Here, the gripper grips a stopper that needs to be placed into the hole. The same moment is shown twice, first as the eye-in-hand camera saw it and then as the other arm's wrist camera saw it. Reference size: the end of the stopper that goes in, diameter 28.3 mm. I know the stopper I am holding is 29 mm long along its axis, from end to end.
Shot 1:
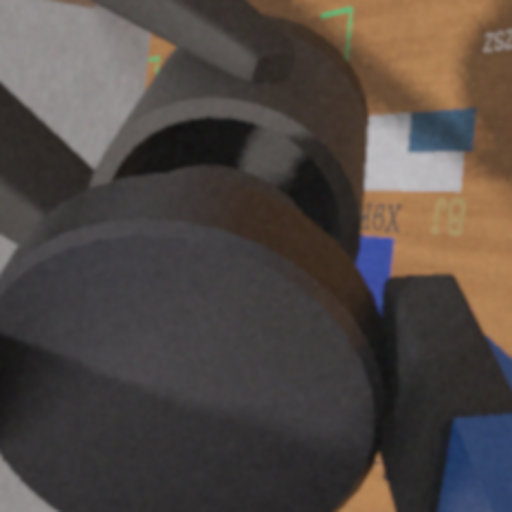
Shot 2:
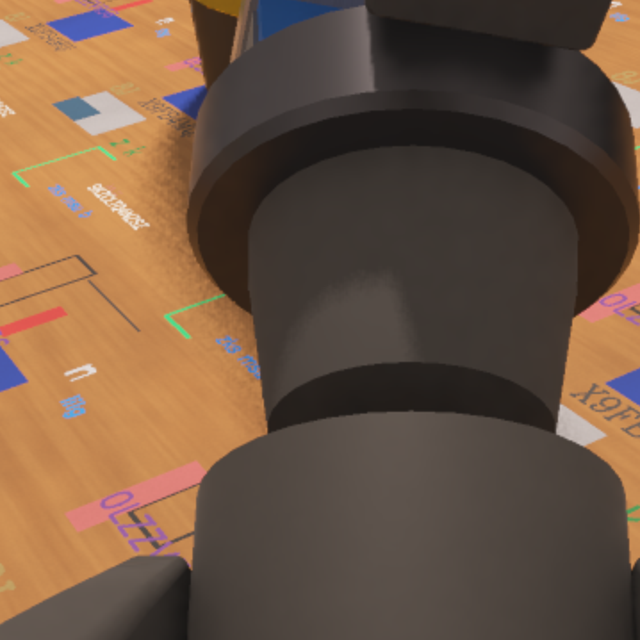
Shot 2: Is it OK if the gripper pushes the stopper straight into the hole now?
Yes. It's lined up and straight, so guide it straight in.
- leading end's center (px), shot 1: [215, 258]
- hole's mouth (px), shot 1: [221, 229]
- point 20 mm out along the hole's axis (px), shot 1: [190, 318]
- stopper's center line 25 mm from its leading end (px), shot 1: [175, 390]
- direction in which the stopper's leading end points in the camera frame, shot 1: [0.19, -0.48, 0.86]
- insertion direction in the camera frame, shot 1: [0.20, -0.47, 0.86]
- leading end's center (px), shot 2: [411, 434]
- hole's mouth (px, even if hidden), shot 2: [411, 508]
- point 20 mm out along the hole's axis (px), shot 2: [411, 294]
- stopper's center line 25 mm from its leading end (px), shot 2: [413, 186]
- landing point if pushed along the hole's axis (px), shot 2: [411, 511]
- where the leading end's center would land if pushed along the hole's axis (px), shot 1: [225, 230]
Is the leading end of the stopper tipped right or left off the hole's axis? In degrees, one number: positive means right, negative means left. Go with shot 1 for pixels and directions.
-1
